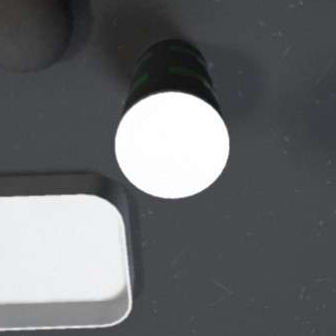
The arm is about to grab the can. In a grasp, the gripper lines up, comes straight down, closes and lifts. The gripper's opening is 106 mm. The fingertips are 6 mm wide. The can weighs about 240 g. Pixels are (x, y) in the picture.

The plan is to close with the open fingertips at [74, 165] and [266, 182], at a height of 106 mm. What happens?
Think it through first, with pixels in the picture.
Way in: clear.
The fingers overlap it by 28 mm from their tips.
They only catch its edge, so the first finger pushes it aside.
Answer: A finger catches its edge, and pushes it aside.
